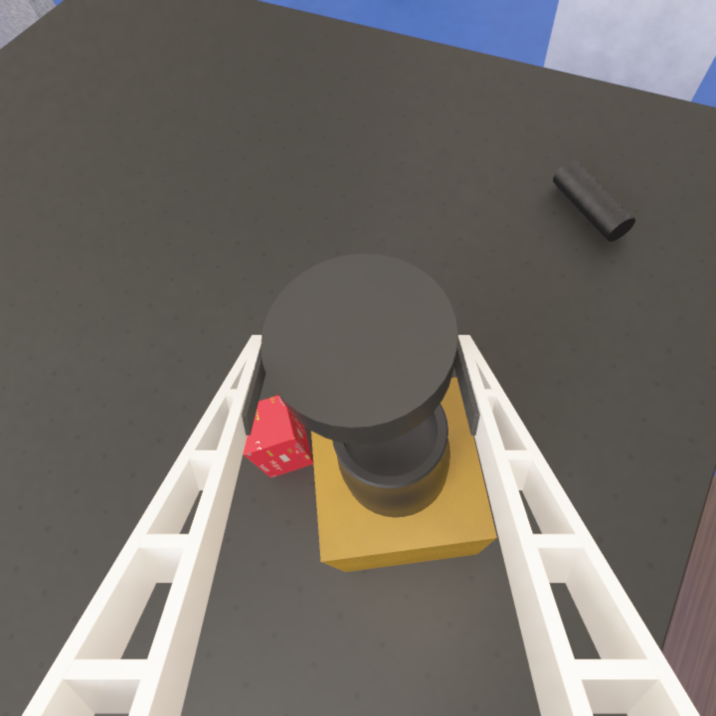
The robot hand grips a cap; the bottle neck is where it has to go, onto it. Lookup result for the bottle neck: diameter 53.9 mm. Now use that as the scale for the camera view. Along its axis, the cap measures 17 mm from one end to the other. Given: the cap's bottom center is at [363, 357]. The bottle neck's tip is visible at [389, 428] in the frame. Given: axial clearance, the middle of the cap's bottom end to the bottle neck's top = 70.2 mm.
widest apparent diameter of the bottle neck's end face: 112 px
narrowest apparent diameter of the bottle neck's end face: 107 px
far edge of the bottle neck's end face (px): [378, 378]
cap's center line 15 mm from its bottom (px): [358, 335]
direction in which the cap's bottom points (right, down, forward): [0.11, 0.45, 0.89]
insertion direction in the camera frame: [0.11, 0.45, 0.89]
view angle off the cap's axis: 27.2 deg
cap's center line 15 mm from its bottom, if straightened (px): [358, 335]
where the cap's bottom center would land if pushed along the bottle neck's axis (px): [378, 425]

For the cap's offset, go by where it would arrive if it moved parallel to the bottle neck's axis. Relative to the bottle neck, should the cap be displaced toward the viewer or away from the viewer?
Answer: Toward the viewer
